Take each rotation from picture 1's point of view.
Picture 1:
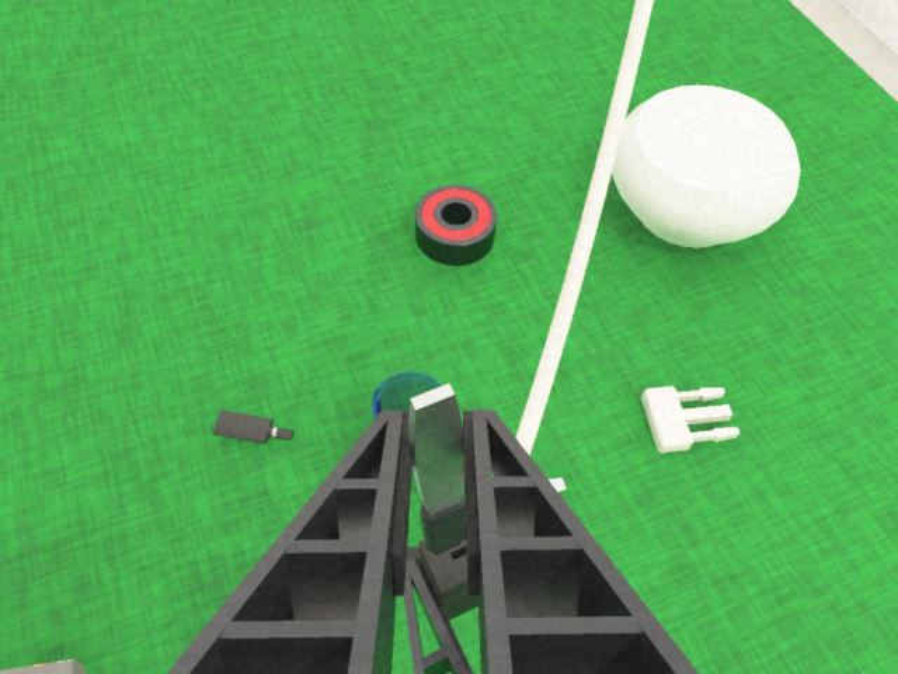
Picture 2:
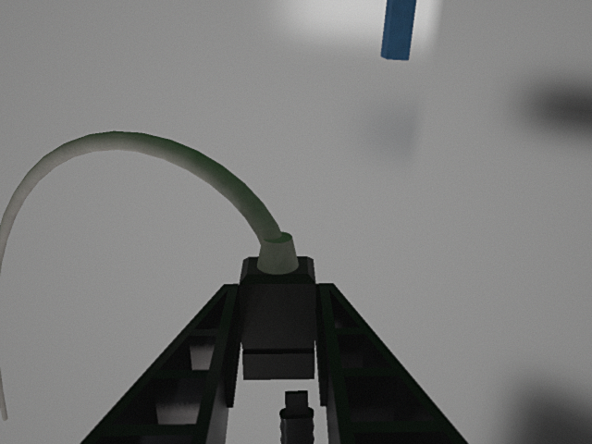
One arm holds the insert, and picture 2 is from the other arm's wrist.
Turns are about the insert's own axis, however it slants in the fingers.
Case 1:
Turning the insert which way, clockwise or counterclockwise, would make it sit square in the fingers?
Clockwise
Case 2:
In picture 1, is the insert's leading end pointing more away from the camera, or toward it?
Away
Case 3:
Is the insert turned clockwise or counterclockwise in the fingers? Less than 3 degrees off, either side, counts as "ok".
Counterclockwise
